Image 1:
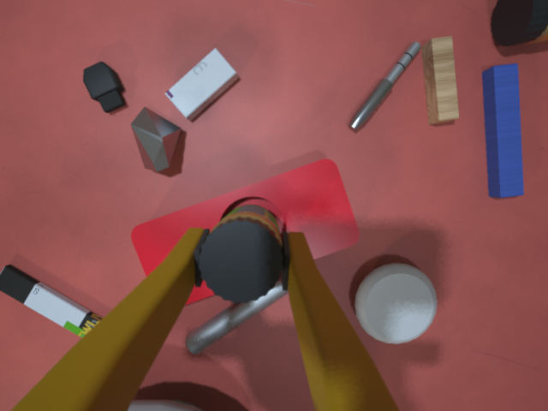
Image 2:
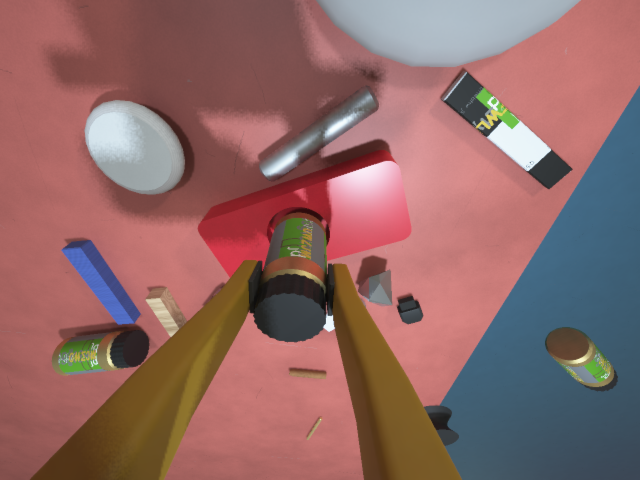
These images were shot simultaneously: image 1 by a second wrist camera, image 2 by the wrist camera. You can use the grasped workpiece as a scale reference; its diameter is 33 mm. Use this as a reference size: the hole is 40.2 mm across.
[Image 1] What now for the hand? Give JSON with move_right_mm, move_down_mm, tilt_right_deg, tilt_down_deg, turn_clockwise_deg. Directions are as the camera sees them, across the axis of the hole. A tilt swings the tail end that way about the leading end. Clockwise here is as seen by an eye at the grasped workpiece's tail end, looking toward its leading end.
{"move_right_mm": 1.0, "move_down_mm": -0.8, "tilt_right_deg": 0, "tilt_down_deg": 0, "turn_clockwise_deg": 0}
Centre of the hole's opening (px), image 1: (252, 230)
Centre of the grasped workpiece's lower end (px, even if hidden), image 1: (250, 231)
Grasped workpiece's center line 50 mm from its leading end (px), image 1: (244, 251)
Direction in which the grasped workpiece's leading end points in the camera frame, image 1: [-0.02, -0.08, 1.00]
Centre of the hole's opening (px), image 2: (298, 235)
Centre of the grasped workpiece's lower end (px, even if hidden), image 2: (300, 234)
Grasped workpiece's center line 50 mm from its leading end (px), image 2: (293, 289)
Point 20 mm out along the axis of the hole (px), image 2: (296, 253)
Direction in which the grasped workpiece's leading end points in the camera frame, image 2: [0.00, -0.55, 0.83]
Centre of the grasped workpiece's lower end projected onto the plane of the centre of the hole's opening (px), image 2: (300, 234)
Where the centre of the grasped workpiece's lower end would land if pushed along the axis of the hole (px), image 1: (250, 231)
